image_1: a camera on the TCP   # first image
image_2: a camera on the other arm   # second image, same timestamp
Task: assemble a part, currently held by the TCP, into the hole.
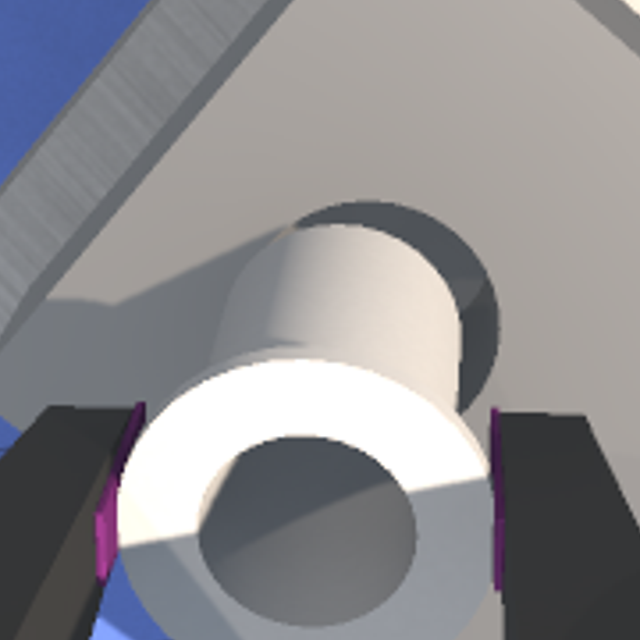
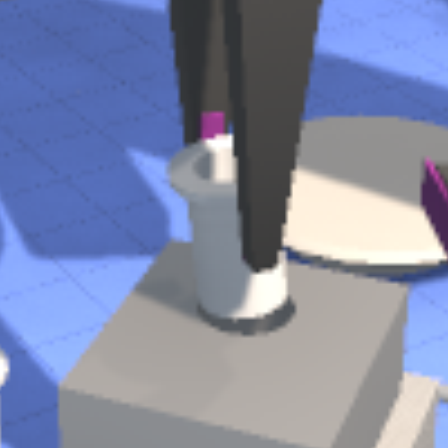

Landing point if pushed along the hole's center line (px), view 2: x=242, y=302
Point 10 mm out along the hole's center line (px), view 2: x=246, y=265
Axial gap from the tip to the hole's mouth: 2.0 mm
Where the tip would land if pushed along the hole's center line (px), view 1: x=342, y=327
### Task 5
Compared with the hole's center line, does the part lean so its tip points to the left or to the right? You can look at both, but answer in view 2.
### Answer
Right
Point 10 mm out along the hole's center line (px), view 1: x=364, y=371
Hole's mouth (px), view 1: x=369, y=328
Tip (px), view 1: x=341, y=335
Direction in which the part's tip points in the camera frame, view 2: [0.13, 0.87, 0.47]
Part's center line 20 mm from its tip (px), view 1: x=320, y=458
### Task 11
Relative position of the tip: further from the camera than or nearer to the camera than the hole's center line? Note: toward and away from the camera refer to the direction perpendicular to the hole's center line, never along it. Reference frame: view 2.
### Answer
Further
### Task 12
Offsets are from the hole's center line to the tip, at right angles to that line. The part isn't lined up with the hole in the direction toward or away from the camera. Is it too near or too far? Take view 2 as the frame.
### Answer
Too far
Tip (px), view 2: x=242, y=294
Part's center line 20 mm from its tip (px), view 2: x=233, y=209
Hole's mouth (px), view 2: x=245, y=307
